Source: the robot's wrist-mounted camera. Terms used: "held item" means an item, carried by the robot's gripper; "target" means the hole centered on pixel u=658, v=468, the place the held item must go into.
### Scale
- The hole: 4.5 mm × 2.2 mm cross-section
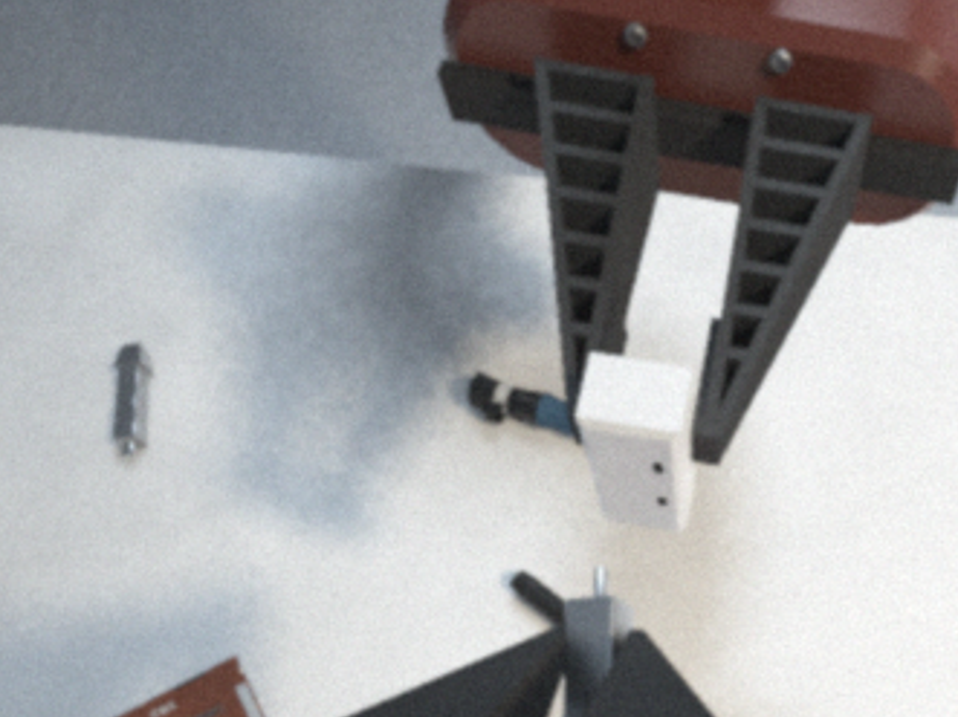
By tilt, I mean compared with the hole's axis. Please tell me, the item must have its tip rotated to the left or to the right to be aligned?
To the right.
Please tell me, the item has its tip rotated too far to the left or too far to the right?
Too far to the left.
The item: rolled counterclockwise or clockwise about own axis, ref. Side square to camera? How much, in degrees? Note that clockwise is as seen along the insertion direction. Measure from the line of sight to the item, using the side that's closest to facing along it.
Hard to tell from this view: somewhere between 12.0° clockwise and 48.0° counterclockwise. I'd look again from closer, or from another side.
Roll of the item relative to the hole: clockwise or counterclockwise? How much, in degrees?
Can't tell exactly from this view: somewhere between 15.0° clockwise and 46.0° counterclockwise. I'd look again from closer, or from another side.
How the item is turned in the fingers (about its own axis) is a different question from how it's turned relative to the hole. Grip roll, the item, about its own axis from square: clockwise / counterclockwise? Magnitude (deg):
Hard to tell from this view: probably between 19.0° clockwise and 41.0° counterclockwise. A closer look or another angle would help.
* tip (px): [602, 570]
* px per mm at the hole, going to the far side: 2.3
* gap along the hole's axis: 24.7 mm
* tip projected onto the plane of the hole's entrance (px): [625, 458]
